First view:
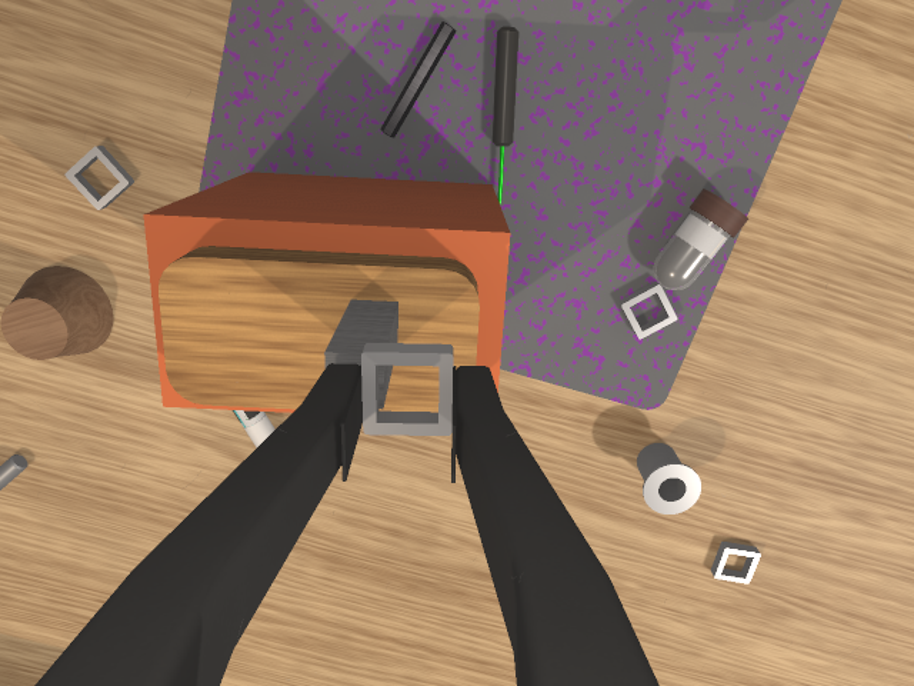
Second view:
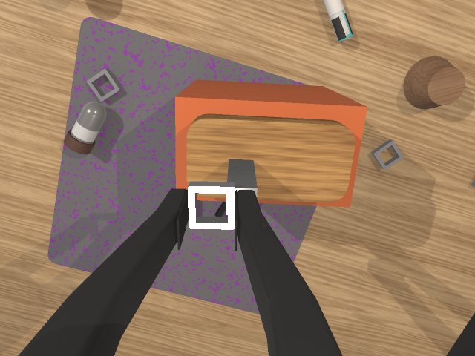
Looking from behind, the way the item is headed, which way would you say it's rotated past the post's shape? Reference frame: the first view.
Counterclockwise.

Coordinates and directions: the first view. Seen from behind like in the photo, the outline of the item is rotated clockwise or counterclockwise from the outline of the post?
counterclockwise

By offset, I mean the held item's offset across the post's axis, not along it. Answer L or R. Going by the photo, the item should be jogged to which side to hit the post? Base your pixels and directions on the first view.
L

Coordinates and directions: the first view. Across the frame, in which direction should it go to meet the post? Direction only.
left
